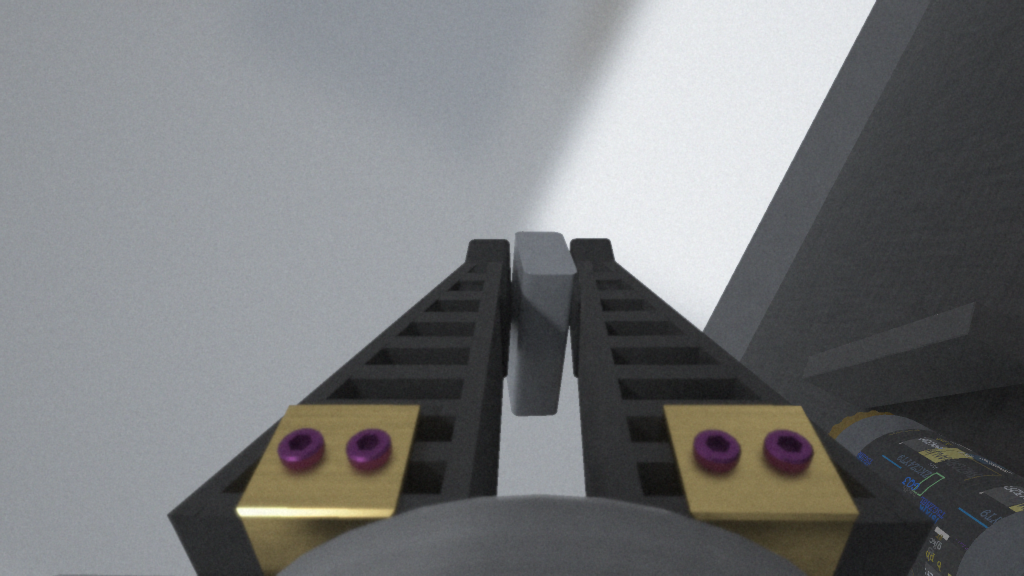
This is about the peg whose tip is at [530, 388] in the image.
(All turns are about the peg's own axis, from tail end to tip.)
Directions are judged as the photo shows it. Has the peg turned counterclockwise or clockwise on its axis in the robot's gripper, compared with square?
Counterclockwise
